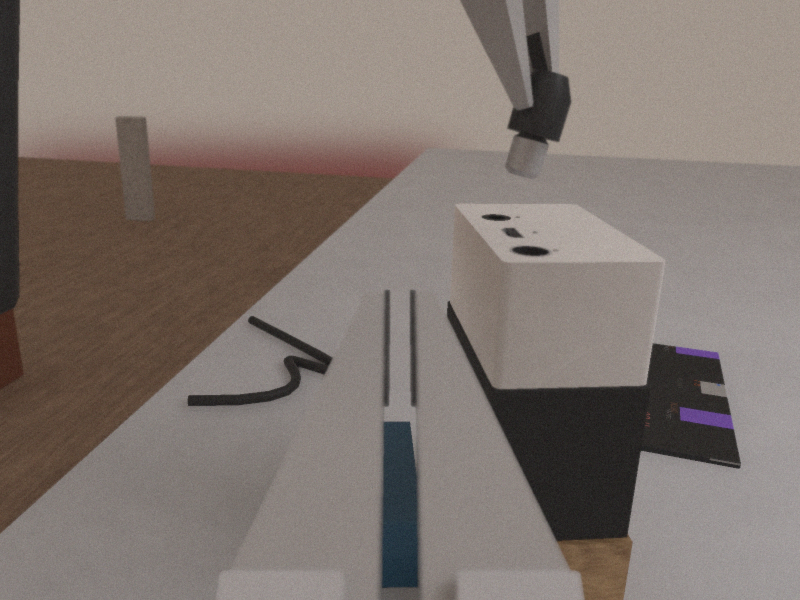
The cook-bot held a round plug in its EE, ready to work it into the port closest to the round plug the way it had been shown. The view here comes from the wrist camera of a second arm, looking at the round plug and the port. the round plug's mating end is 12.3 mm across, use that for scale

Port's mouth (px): (530, 251)
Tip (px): (520, 176)
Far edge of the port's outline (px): (530, 246)
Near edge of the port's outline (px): (530, 255)
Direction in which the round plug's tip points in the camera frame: [-0.25, 0.94, 0.22]
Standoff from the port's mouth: 25.6 mm
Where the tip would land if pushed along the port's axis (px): (514, 248)
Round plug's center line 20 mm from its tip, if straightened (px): (525, 115)

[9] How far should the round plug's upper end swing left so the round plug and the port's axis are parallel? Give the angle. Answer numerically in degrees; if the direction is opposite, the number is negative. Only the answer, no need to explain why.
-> 12

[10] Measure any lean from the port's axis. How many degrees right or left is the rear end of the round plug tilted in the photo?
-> 12° right.

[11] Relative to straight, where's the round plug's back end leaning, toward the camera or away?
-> It's leaning away from the camera.

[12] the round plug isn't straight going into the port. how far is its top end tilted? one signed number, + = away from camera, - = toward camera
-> +8°
